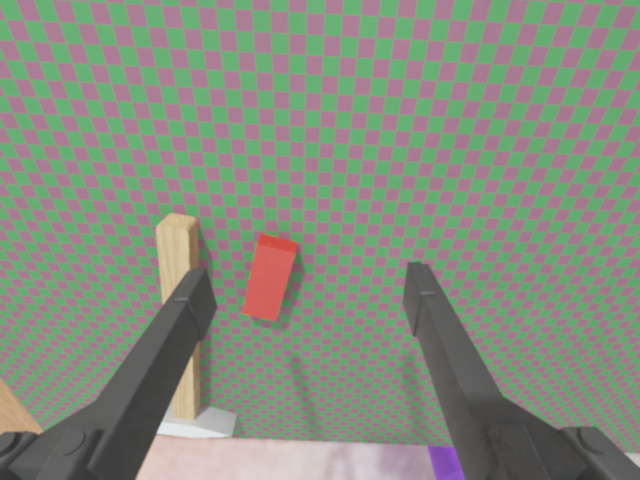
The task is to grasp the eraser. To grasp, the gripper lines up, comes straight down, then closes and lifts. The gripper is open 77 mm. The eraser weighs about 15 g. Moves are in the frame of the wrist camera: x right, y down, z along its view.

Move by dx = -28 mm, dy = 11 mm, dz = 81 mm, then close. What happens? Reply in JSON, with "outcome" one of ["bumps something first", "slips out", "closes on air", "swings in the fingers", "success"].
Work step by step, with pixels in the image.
Open fingertips: [213, 285] and [327, 282]
Their height above the table: 9 mm
Way in: clear.
The fingers overlap it by 4 mm from their tips.
Width at the pads: 30 mm
Once gripped, the pads press on it head-on.
Weight: about 15 g
Center of mass: [268, 279], 2 mm horizontally from the middle of where it's gripped
The pads can hold that.
Answer: {"outcome": "success"}

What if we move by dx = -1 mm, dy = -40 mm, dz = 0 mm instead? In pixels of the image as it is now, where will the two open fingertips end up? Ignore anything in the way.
[210, 190] and [402, 183]

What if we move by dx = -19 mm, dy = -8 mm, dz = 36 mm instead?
[200, 262] and [347, 257]

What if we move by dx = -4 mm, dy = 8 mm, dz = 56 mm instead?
[239, 286] and [369, 283]

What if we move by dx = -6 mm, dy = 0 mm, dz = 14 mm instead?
[211, 283] and [382, 278]
